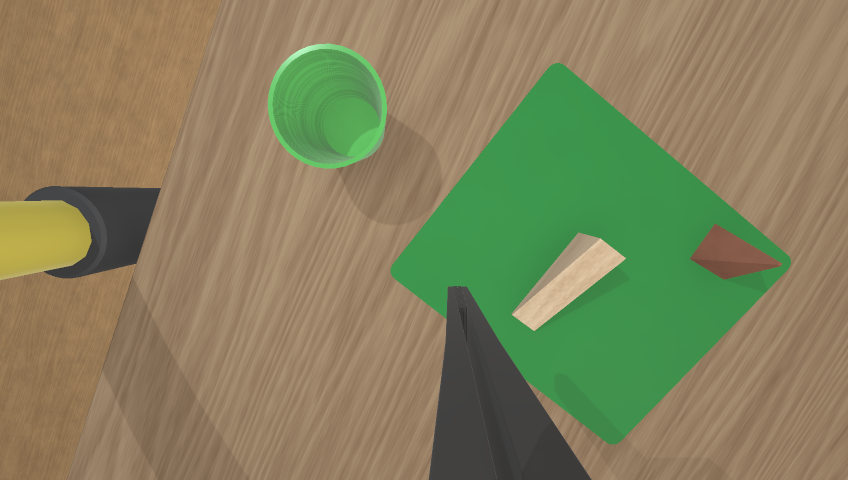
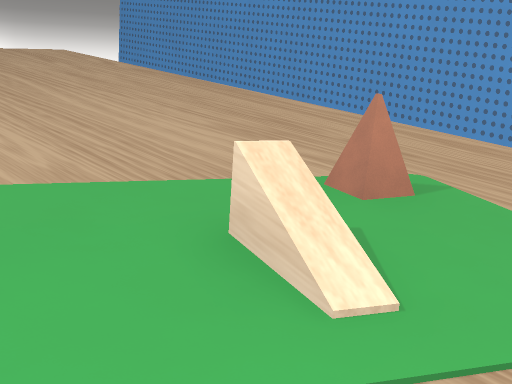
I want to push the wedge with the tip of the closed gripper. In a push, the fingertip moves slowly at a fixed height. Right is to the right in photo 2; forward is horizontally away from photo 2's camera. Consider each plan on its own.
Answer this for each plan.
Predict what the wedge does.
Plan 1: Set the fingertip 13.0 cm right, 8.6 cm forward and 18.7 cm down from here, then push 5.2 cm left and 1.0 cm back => It slides, and turns clockwise by about 35° (seen from above).
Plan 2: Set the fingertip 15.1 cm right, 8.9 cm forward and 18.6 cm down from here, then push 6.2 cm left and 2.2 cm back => It slides, and turns clockwise by about 30° (seen from above).
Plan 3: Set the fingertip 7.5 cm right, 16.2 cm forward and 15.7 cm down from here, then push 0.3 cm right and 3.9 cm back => It slides along with almost no turn.
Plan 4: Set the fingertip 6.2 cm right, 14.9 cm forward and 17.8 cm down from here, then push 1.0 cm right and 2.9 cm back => It slides along with almost no turn.
